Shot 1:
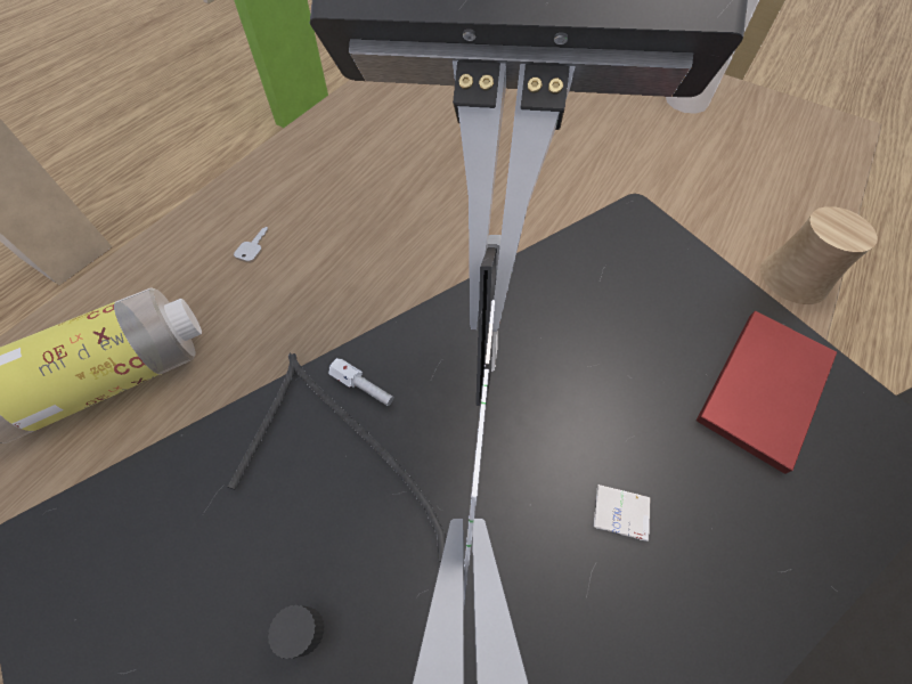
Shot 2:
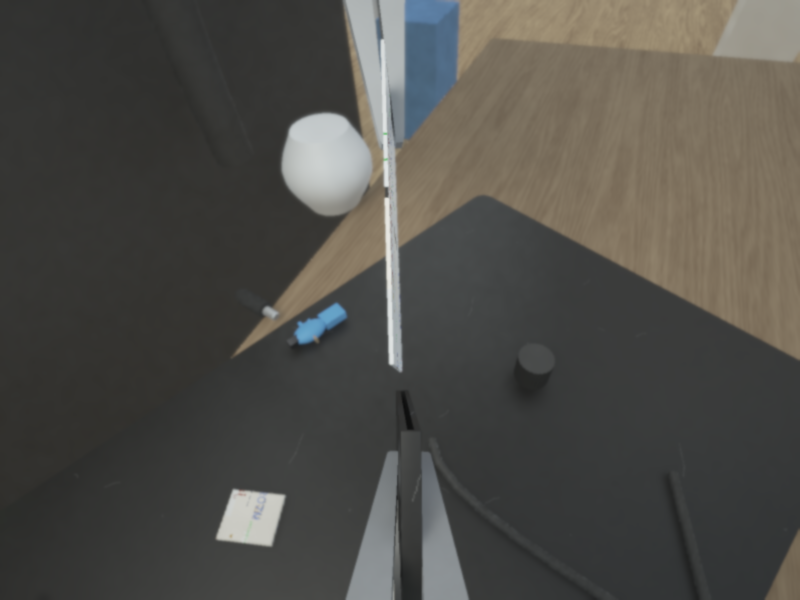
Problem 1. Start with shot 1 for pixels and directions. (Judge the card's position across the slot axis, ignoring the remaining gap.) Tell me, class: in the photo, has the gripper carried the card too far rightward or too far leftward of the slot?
It has carried it too far rightward.

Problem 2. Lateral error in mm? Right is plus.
2.9 mm

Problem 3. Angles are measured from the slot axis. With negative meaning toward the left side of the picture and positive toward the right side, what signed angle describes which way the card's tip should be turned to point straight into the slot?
+2°

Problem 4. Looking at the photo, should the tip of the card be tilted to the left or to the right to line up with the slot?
To the right.

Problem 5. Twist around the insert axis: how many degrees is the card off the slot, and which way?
4°, clockwise

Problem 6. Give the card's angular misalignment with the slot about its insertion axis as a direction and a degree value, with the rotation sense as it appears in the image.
clockwise 4 deg

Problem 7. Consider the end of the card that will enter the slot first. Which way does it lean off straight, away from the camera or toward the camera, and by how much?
Toward the camera, 7°

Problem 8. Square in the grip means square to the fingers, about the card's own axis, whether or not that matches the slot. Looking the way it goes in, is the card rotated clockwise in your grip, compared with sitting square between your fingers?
Yes

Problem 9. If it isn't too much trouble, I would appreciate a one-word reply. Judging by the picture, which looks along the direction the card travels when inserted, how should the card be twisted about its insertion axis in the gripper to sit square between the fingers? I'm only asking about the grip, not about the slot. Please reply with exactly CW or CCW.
CCW

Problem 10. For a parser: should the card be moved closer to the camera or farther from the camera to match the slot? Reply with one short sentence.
It should be moved closer to the camera.

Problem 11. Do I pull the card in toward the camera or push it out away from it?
Pull it in toward the camera, 6.2 mm.

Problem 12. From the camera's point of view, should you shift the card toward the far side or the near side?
The near side
